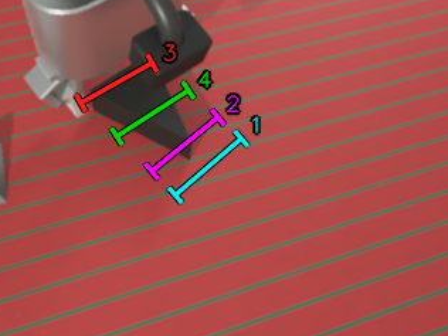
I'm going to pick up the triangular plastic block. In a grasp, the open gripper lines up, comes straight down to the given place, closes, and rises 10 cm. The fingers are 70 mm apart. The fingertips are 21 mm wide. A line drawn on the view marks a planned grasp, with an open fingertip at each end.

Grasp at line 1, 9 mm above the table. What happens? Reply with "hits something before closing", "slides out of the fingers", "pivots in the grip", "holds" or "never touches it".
never touches it
